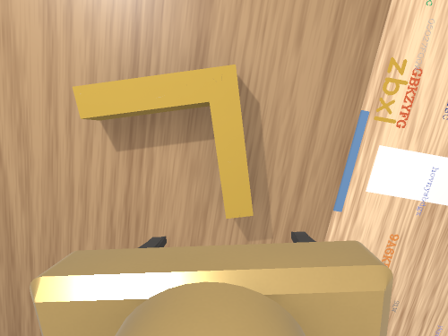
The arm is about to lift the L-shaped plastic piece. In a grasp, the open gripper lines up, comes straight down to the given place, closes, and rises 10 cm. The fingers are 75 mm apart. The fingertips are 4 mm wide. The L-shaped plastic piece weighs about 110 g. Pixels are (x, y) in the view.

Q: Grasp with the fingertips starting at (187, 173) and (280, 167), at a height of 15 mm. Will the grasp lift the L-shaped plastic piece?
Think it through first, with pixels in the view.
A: Way in: clear.
The fingers overlap it by 12 mm from their tips.
Width at the pads: 21 mm
Once gripped, the pads press on it head-on.
Weight: about 110 g
Center of mass: (193, 123), 47 mm horizontally from the middle of where it's gripped
The pads can hold that.
Answer: Yes.
